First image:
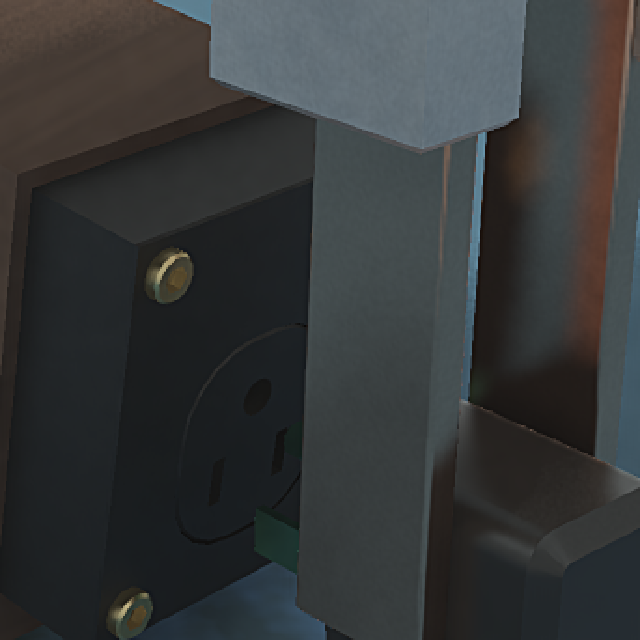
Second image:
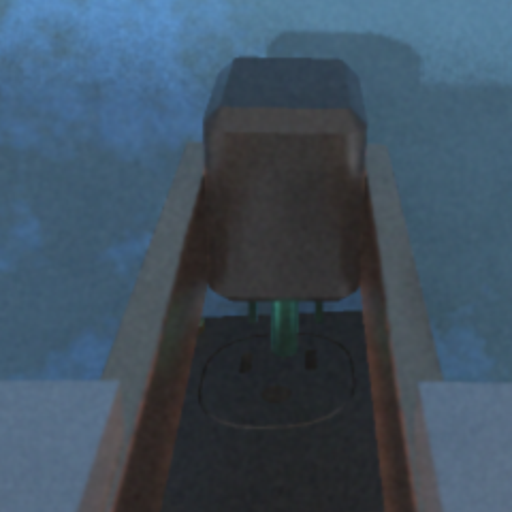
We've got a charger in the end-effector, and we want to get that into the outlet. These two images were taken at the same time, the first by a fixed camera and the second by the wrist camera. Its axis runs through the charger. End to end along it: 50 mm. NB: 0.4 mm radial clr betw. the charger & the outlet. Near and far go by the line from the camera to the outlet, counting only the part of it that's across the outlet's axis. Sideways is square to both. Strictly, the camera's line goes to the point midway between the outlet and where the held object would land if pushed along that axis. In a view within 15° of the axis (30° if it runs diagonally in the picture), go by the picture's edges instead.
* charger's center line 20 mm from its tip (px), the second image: (286, 238)
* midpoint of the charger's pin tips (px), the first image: (292, 476)
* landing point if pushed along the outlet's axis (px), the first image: (242, 446)
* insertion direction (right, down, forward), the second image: [0.03, 0.96, 0.28]

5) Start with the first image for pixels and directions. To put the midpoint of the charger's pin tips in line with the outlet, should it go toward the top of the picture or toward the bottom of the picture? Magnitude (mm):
up, 2.1 mm

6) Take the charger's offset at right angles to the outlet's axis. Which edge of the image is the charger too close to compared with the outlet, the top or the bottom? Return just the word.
bottom

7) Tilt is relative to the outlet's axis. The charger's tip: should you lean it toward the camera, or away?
toward

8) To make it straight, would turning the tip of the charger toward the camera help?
Yes
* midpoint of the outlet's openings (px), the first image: (252, 434)
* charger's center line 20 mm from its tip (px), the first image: (409, 536)
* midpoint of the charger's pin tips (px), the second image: (285, 331)
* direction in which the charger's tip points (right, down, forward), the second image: [-0.03, 0.92, 0.39]
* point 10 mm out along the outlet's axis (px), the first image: (309, 468)
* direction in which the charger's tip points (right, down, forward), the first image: [-0.60, -0.24, 0.76]
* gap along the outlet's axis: 8.8 mm
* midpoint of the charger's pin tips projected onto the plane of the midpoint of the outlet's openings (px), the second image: (287, 372)

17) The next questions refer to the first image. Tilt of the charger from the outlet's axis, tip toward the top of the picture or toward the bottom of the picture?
down

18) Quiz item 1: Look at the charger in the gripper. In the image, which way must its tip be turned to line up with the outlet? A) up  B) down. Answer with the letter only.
A
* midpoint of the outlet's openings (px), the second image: (277, 376)
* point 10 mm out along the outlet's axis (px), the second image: (274, 329)

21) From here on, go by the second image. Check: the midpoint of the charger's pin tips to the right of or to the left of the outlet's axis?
right

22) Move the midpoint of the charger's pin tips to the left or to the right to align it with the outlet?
left
